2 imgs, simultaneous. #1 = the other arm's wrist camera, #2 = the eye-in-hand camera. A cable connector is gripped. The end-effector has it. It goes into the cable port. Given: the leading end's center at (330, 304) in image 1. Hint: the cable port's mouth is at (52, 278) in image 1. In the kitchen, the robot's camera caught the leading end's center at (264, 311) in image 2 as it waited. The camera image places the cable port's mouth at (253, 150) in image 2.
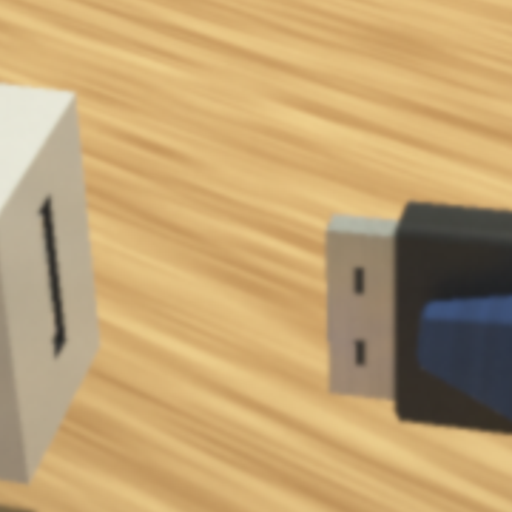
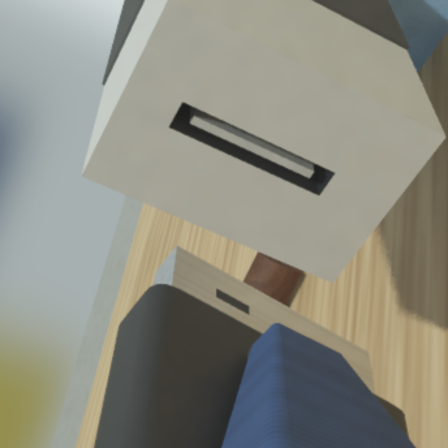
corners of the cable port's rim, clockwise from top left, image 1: (49, 192), (66, 340), (55, 361), (37, 212)
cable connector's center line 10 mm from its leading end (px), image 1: (403, 312)
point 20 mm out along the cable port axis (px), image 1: (189, 298)
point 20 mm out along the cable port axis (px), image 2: (258, 225)
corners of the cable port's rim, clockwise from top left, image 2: (182, 101), (335, 172), (319, 196), (168, 127)
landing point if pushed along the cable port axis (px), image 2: (253, 139)
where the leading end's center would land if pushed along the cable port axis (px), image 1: (56, 266)

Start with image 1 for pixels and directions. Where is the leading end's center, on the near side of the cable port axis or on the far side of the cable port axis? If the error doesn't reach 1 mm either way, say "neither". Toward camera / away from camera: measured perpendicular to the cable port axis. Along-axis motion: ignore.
neither

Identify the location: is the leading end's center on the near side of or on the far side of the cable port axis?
far side

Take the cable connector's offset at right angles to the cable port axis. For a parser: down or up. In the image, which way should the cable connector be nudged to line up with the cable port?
down

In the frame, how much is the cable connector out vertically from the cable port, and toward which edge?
1.8 mm, toward the top edge

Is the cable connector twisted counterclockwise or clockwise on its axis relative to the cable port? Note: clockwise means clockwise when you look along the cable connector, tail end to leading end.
clockwise
